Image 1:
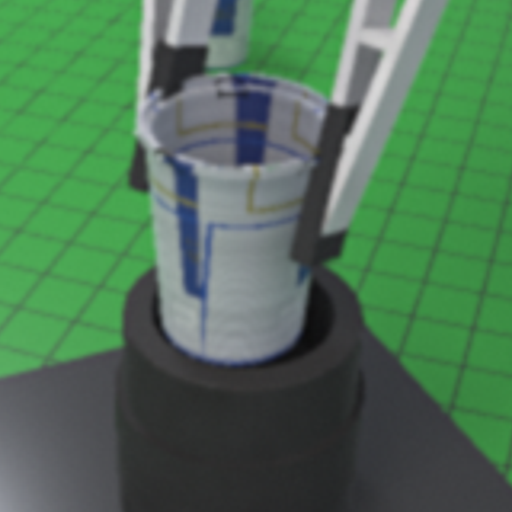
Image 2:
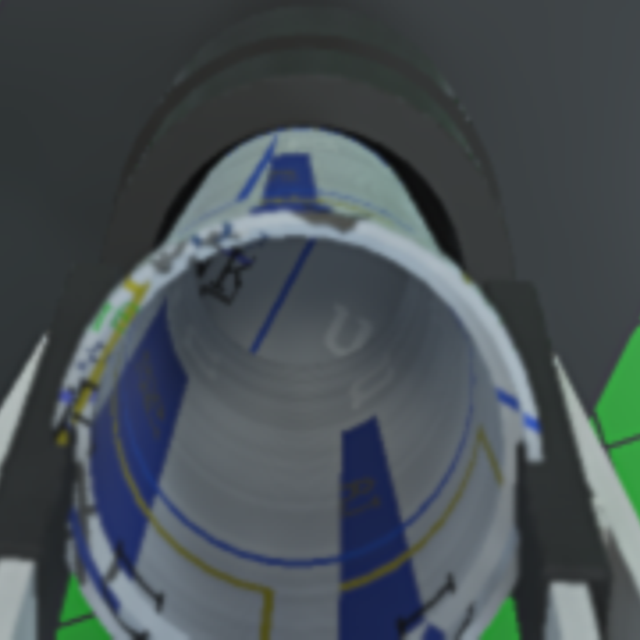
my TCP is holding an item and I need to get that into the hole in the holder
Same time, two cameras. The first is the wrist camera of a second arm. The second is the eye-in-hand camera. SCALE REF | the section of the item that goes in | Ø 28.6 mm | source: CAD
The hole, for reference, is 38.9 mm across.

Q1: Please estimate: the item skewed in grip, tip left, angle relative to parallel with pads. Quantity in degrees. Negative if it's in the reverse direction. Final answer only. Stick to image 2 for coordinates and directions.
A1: 0.3
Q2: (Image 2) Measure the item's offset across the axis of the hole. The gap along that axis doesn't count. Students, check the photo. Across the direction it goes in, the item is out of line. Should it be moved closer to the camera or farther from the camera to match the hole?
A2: Farther
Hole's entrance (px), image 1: [243, 309]
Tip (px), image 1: [232, 320]
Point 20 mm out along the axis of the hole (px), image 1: [246, 230]
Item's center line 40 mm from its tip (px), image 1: [238, 152]
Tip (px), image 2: [301, 247]
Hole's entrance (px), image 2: [306, 287]
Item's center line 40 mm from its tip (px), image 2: [297, 414]
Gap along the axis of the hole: 0.0002 m
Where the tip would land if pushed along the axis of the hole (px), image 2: [301, 247]
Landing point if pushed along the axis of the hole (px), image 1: [232, 321]
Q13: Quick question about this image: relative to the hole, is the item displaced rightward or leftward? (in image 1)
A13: It's displaced leftward.
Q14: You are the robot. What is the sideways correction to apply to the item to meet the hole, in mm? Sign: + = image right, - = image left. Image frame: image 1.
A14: +2.2 mm
